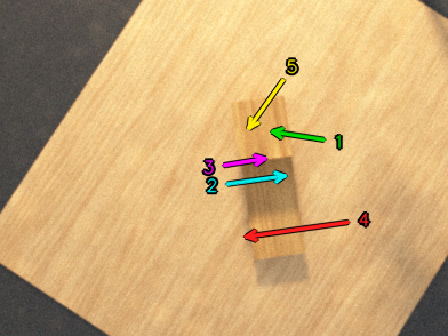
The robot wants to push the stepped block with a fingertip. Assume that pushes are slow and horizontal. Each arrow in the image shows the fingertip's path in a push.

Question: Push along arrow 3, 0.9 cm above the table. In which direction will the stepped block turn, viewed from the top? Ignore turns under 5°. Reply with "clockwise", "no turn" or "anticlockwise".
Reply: no turn

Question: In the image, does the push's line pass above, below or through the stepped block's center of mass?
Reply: Through it

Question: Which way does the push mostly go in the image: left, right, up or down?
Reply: right
